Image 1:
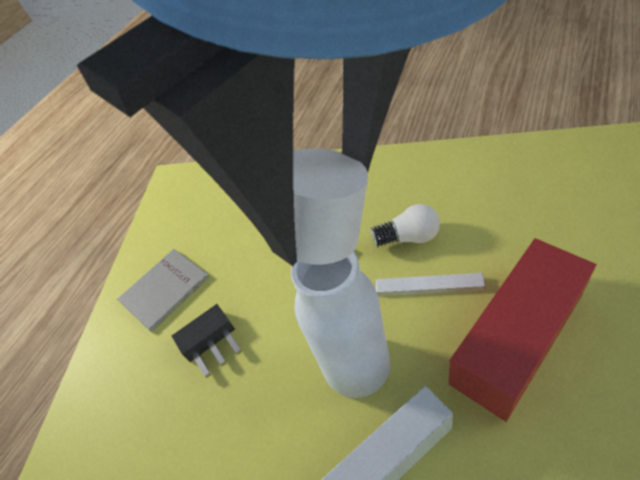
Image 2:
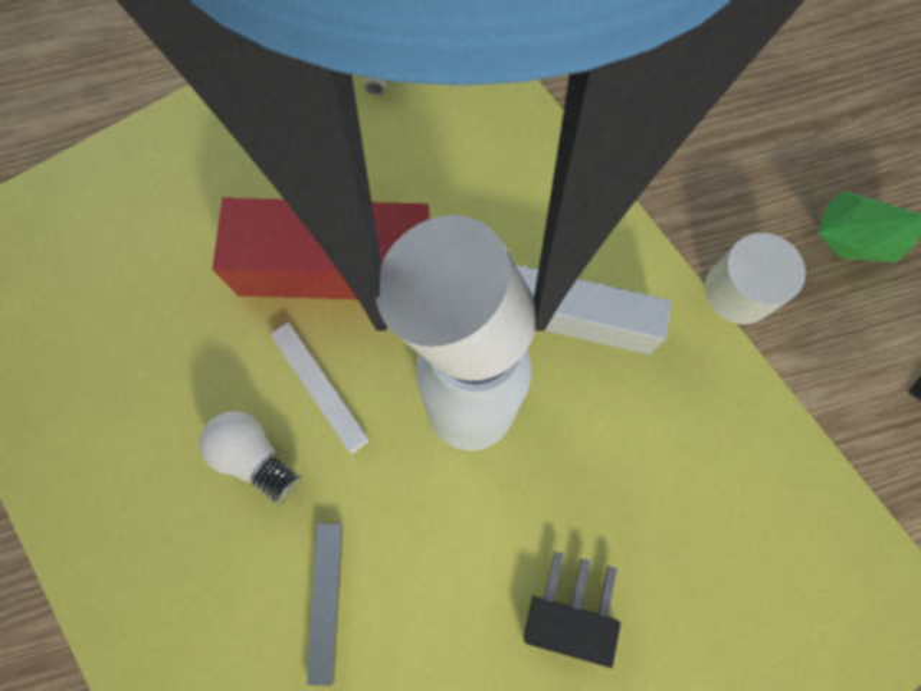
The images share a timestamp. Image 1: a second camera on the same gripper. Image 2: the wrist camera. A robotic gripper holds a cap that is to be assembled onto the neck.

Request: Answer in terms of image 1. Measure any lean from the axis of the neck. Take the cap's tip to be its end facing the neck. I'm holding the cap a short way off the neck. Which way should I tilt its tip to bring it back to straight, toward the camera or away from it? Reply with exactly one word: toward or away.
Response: away

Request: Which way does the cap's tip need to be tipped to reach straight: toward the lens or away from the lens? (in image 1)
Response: Away from the lens, by 8°.

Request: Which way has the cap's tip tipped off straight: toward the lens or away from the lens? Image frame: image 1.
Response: Toward the lens, by 8°.

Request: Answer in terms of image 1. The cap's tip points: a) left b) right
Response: a

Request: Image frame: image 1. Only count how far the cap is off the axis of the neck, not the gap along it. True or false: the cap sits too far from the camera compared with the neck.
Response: False
